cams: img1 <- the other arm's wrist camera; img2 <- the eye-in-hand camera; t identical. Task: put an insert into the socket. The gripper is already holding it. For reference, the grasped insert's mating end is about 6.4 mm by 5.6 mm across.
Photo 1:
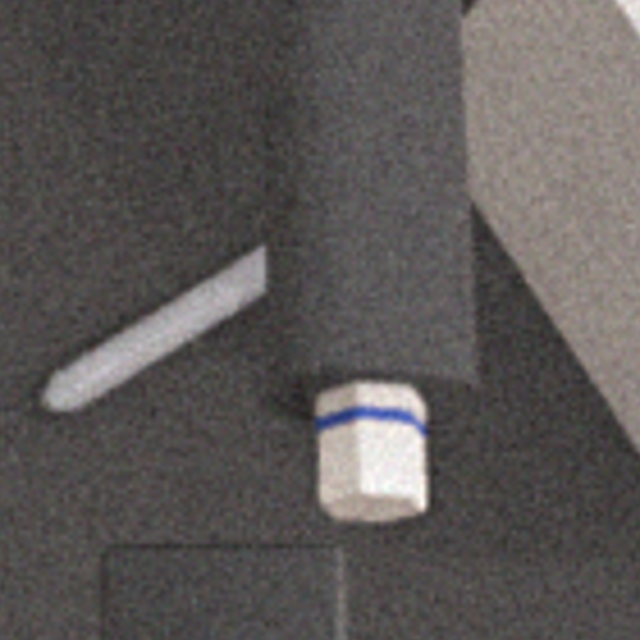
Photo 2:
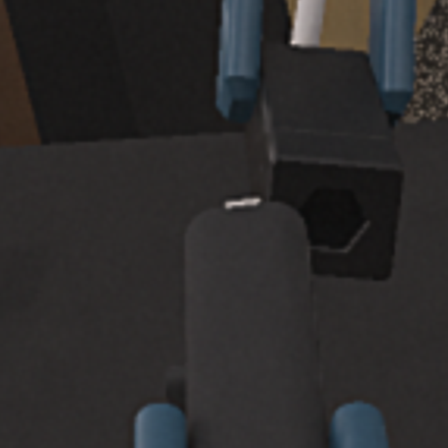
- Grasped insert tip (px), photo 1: [372, 507]
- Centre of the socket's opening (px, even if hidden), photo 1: [219, 572]
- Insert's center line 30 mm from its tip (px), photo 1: [363, 44]
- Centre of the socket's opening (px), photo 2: [331, 219]
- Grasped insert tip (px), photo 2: [246, 225]
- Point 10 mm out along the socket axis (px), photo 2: [339, 259]
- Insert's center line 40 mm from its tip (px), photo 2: [256, 418]
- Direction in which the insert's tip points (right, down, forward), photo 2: [0.02, -0.25, 0.97]
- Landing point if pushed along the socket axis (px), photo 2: [244, 210]
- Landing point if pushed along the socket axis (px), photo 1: [374, 571]

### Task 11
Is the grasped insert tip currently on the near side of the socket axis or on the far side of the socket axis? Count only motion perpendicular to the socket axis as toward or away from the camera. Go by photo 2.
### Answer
Near side

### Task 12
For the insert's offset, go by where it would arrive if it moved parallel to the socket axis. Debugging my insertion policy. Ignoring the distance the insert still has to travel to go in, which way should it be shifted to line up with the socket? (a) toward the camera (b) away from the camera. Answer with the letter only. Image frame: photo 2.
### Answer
b

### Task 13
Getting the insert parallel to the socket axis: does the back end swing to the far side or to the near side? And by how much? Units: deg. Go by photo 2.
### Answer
0 degrees

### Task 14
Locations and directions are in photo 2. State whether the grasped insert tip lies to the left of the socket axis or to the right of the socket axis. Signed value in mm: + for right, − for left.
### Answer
-8.7

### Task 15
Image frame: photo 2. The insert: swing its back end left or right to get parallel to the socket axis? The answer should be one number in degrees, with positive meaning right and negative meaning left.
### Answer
1

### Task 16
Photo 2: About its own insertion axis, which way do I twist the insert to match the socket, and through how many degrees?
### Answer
Clockwise, through 13 degrees.
